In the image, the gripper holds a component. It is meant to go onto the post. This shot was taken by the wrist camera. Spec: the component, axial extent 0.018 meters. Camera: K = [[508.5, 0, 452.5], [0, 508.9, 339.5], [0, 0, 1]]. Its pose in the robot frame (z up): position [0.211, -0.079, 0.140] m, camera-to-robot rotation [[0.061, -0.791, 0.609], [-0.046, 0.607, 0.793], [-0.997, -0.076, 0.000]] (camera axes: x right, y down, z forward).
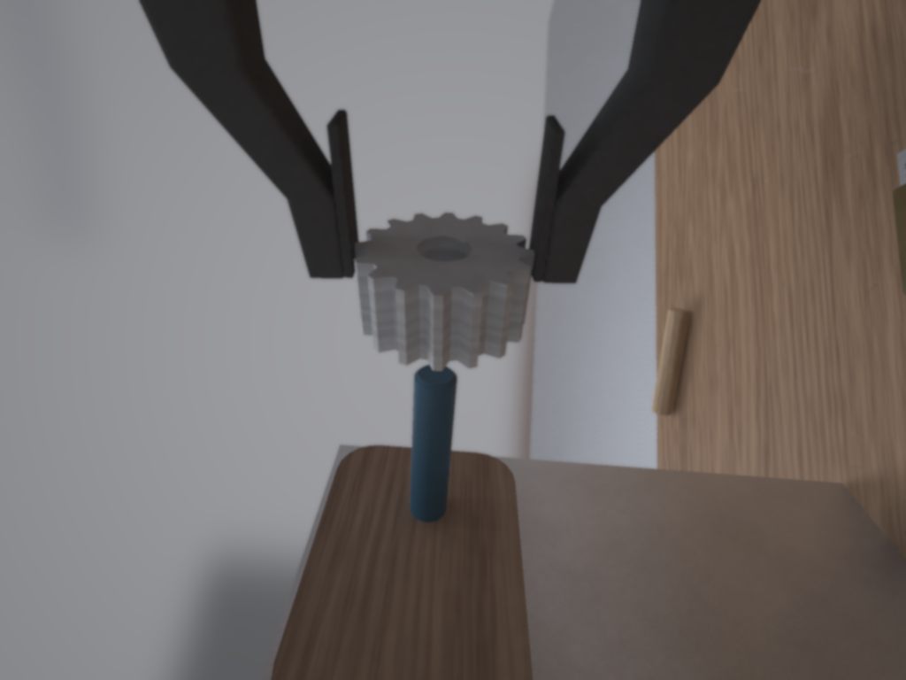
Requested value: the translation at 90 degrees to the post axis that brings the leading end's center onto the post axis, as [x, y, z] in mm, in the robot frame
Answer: [0.4, 0.2, 0.9]
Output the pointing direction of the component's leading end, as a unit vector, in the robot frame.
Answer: [-0.27, 0.96, -0.03]
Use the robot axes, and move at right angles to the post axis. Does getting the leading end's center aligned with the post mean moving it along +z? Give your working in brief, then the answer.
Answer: Move right ≈ -0.9 mm, along [0.03, 0.01, -1.00]
Move to the far side ≈ 0.5 mm, along [0.93, 0.37, 0.03]
z: -0.9 × -1.0 + 0.5 × 0.03 = 0.9 mm
Answer: Yes
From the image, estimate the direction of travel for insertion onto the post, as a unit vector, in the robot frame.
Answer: [-0.37, 0.93, 0.00]
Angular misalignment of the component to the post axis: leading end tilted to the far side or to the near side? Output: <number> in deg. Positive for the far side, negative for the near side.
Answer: 6
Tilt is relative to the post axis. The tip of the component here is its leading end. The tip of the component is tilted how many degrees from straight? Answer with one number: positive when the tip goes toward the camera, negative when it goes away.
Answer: -6°
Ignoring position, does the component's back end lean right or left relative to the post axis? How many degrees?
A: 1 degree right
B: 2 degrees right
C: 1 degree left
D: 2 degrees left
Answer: D
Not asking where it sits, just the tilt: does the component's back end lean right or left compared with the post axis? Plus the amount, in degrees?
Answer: Left, 2 degrees
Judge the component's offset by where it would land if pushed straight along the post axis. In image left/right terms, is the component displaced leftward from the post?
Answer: No
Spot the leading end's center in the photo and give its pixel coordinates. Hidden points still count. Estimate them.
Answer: x=443, y=317
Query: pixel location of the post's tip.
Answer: x=436, y=373
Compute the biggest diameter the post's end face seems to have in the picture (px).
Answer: 36 px
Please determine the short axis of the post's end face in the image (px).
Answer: 20 px
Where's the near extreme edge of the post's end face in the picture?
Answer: x=435, y=384
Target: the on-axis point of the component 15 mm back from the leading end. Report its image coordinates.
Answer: x=444, y=260
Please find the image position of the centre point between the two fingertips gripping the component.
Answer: x=443, y=269
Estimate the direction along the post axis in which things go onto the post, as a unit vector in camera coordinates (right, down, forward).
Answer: [-0.07, 0.86, 0.51]
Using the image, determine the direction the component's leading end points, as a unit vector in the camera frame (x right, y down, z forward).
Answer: [-0.03, 0.80, 0.60]
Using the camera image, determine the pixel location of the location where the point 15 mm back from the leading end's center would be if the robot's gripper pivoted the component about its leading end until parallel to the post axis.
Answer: x=446, y=257
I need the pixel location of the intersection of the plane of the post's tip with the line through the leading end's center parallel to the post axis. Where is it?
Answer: x=439, y=374
